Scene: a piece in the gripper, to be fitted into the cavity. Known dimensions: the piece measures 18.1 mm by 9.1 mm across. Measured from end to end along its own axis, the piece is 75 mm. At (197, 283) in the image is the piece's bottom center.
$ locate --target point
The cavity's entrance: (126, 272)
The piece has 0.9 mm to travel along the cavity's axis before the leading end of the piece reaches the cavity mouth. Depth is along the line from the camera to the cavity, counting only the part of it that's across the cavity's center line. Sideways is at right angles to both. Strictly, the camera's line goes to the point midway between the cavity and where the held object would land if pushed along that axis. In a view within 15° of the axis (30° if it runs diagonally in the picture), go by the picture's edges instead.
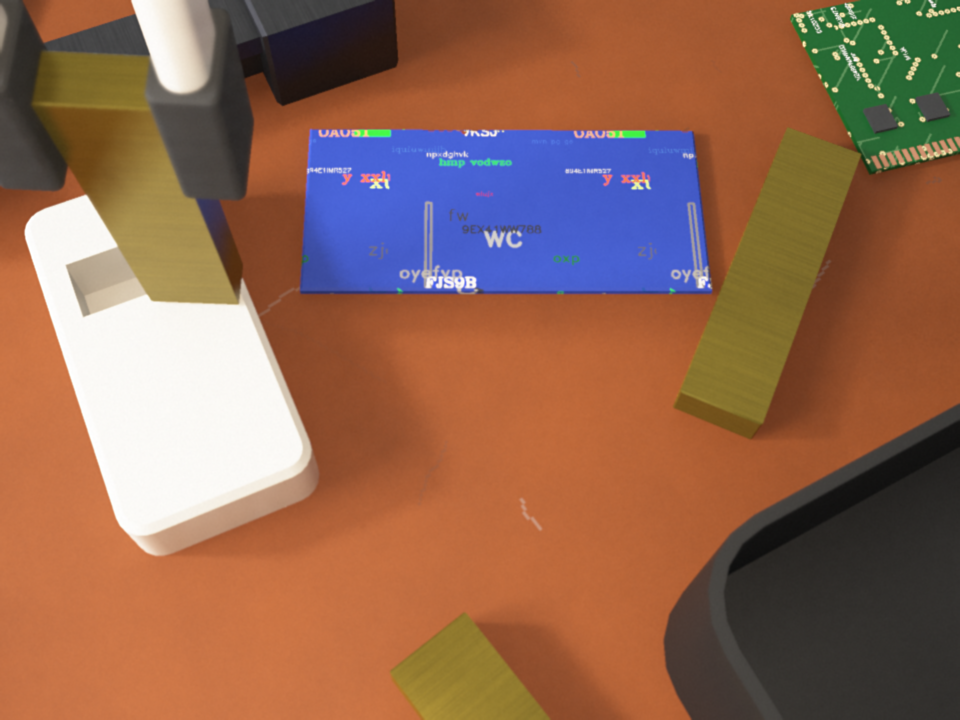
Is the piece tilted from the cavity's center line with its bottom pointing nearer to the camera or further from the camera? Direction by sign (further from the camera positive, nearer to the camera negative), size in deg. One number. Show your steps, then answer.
If it were straight, the piece would be seen about 32° from end-on
It's seen about 25° from end-on
Its tail end leans 32 - 25 = 7° nearer to the camera, so its bottom points further from the camera
Answer: 7
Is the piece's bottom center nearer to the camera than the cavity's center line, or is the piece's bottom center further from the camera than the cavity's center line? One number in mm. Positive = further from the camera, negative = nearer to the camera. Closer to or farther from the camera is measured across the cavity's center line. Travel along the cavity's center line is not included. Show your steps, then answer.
Bottom at (197, 283), cavity at (126, 272)
Gap along the axis ≈ 0.9 mm
Pushed straight in, it lands at (198, 285)
Its miss has a component of 41.0 px nearer to the camera
Scale that way ≈ 4.09 px/mm
Offset = 41.0 / 4.09 = 10.0 mm
Answer: -10.0
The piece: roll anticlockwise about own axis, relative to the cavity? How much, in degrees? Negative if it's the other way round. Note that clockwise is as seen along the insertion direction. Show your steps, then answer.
Across its bottom, its midline runs from (154, 281) to (241, 285)
Matched to the cavity, that would run from (156, 299) to (238, 268)
So it's rolled about 25° clockwise
Answer: -25
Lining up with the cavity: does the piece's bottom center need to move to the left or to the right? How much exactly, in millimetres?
Left, 12.1 mm
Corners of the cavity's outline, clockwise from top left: (64, 264), (168, 228), (188, 279), (82, 318)
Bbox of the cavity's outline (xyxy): [64, 228, 188, 318]
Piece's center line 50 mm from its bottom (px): (140, 165)
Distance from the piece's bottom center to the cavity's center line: 15.7 mm
